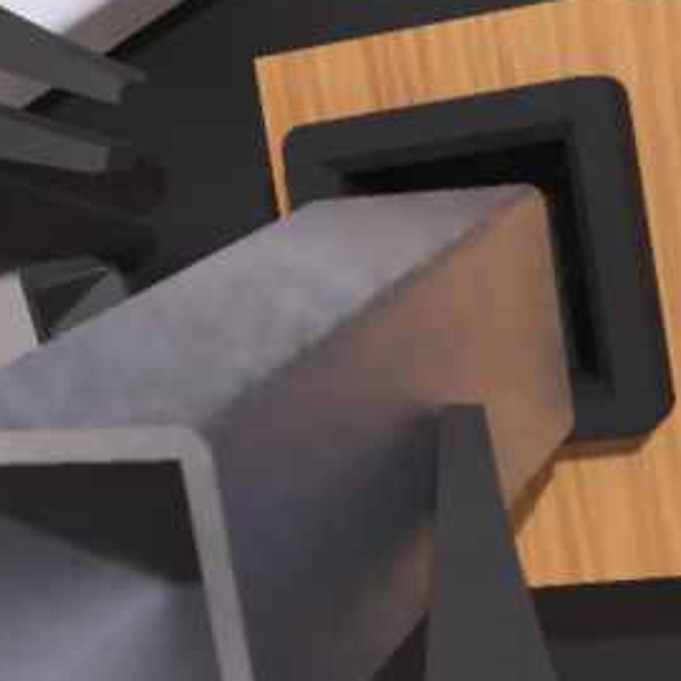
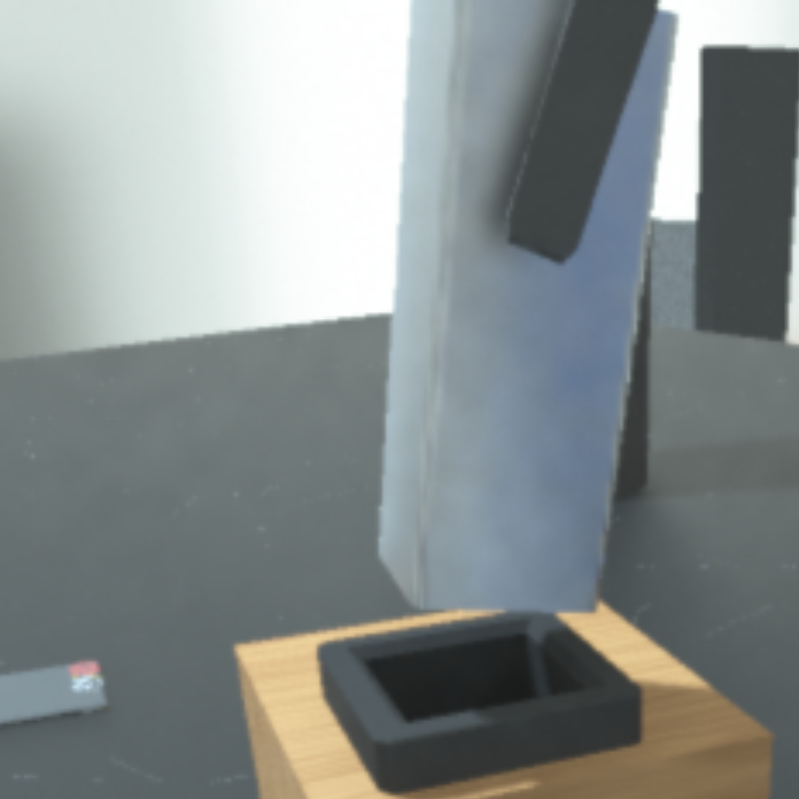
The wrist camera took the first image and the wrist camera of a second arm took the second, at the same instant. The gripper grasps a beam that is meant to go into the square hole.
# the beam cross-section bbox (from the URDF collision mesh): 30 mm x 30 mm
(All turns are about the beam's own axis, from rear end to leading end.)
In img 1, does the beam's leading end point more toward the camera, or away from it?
Away

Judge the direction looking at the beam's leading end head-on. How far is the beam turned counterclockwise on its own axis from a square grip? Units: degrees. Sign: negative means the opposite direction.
-8.3
